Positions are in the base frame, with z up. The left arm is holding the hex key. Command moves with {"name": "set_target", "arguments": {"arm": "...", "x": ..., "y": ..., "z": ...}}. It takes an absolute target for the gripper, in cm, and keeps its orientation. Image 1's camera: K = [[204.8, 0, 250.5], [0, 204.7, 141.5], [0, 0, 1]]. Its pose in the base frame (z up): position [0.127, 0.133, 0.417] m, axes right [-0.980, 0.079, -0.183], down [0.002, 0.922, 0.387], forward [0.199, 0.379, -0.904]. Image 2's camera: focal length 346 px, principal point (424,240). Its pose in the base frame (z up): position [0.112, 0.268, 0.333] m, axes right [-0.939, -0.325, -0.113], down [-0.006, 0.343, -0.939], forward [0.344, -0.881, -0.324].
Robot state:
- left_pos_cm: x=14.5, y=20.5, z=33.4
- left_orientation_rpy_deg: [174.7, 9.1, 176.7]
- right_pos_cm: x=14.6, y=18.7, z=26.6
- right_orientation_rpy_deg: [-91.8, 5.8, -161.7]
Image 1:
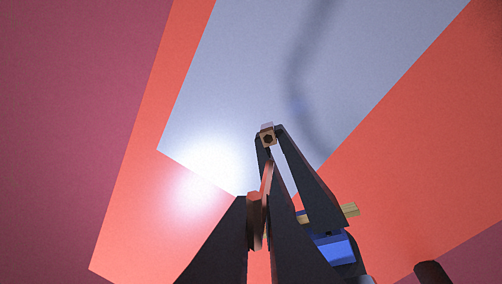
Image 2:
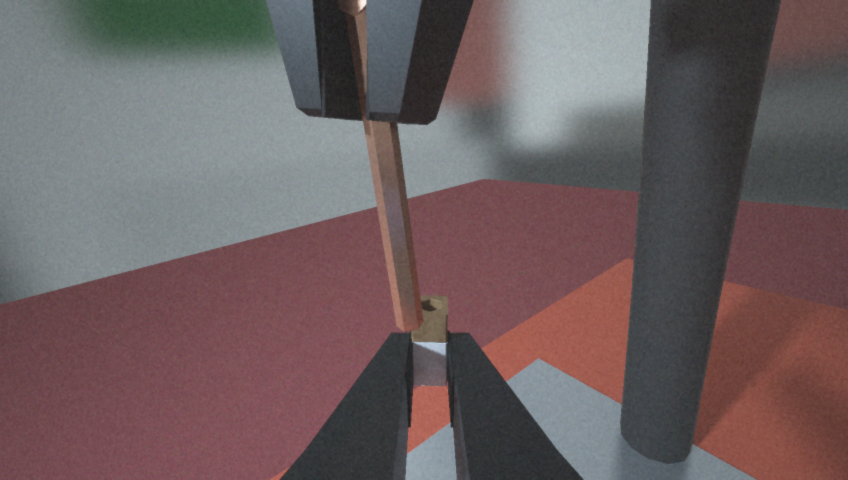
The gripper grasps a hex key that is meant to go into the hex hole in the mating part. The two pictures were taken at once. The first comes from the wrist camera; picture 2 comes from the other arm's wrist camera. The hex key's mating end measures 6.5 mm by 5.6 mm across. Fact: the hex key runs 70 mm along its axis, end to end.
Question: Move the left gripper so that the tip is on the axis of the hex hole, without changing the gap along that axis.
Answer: {"name": "set_target", "arguments": {"arm": "left", "x": 14.6, "y": 18.8, "z": 33.3}}
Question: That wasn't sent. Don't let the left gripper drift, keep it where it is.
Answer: {"name": "set_target", "arguments": {"arm": "left", "x": 14.5, "y": 20.5, "z": 33.4}}
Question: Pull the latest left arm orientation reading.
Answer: [174.7, 9.1, 176.7]
